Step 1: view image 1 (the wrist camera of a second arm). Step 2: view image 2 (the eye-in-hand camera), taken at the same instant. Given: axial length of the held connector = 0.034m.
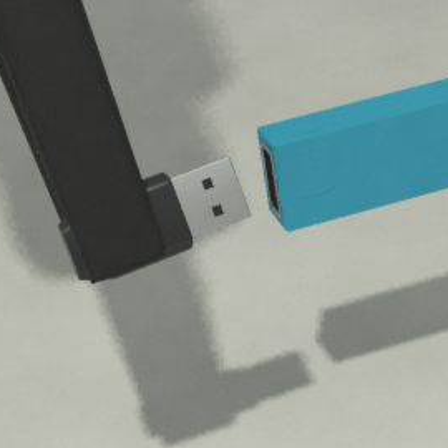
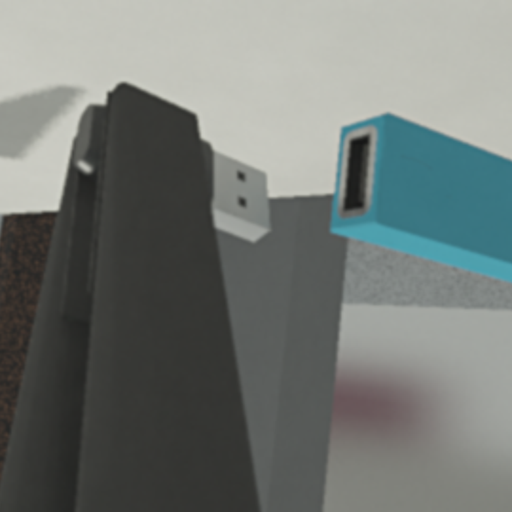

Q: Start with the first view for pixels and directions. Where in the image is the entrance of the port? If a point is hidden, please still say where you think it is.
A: [271, 179]
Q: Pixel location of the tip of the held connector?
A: [238, 186]
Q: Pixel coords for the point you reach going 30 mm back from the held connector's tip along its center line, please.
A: [87, 245]
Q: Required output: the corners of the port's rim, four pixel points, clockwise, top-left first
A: [262, 146], [270, 155], [279, 213], [271, 203]
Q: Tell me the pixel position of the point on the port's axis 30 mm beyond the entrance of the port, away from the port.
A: [123, 219]
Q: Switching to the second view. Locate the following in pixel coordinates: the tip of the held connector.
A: [261, 207]
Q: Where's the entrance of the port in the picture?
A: [356, 172]
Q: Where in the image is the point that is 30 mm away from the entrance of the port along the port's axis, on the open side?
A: [202, 121]
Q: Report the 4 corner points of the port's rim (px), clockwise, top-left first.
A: [349, 138], [371, 132], [364, 208], [342, 212]
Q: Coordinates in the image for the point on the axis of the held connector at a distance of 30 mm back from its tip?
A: [104, 142]
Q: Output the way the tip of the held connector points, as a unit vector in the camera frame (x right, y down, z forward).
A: [0.86, 0.32, 0.41]
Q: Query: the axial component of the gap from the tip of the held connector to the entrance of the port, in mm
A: 9.4 mm
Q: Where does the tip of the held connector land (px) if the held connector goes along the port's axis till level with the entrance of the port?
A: [304, 219]
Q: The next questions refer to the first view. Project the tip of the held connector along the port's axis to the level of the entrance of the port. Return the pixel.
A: [286, 173]
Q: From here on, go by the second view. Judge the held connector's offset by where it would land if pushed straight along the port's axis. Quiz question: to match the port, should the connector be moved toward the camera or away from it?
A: Toward it
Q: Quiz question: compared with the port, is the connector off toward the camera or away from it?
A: Away from it
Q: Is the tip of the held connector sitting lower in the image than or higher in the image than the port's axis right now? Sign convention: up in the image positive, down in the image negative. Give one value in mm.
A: -10.1
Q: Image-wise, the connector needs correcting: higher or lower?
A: Higher
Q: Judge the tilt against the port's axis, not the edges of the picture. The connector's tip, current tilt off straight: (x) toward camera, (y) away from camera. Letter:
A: x
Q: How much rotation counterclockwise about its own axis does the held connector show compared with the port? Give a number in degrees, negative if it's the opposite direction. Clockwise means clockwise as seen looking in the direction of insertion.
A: 23
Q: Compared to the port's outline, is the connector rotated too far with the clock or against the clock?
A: against
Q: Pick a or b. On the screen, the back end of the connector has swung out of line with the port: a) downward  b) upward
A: b
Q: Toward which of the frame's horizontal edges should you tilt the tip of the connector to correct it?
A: Toward the top edge
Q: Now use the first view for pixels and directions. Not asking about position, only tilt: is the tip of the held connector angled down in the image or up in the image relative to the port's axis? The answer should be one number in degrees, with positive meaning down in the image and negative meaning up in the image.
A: -6
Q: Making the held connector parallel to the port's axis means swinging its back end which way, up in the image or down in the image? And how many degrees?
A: up, 6 degrees
